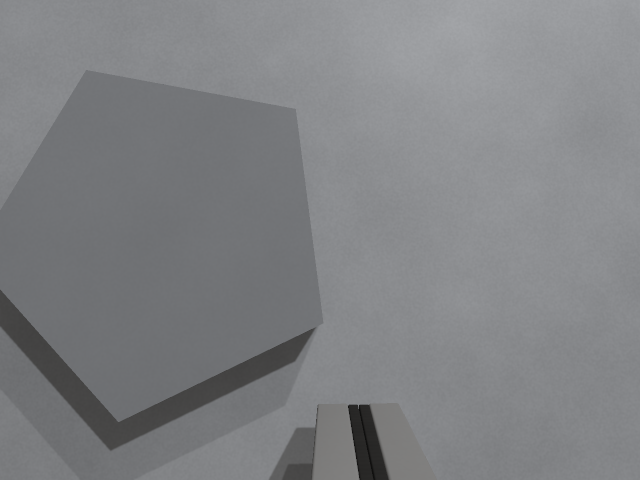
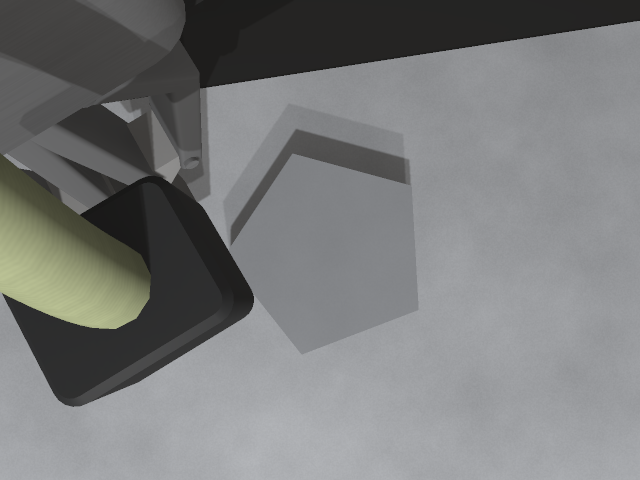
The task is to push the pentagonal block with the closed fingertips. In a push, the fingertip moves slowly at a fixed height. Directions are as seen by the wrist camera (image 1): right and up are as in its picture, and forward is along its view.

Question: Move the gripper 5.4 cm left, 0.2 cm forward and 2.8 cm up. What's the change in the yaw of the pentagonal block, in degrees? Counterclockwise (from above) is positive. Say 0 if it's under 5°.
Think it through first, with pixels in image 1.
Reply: The push goes from [358, 442] to [135, 322].
In image 1, it goes mostly left.
The center of mass is at [169, 235].
The push's line passes below the center of mass.
Pushing left, below the center of mass, turns it clockwise.
Answer: -26

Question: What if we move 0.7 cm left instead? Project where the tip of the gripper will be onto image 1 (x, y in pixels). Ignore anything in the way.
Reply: [329, 441]
